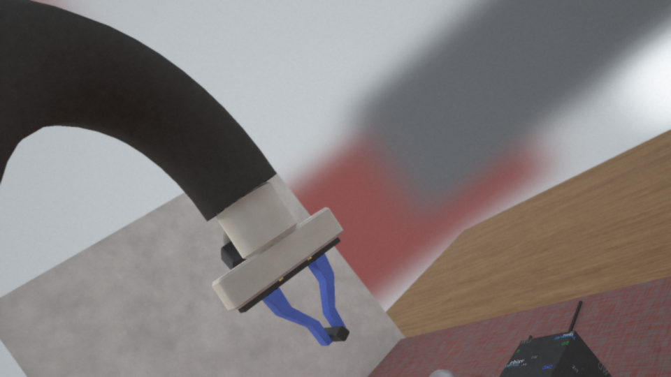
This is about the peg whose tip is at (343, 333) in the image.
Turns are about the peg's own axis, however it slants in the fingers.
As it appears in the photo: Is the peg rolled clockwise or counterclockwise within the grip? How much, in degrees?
22° counterclockwise
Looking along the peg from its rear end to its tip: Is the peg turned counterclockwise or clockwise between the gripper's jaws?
clockwise
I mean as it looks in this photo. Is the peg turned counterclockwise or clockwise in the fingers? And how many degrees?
22° counterclockwise
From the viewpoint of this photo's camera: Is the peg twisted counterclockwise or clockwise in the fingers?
counterclockwise
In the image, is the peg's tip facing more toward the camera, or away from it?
toward
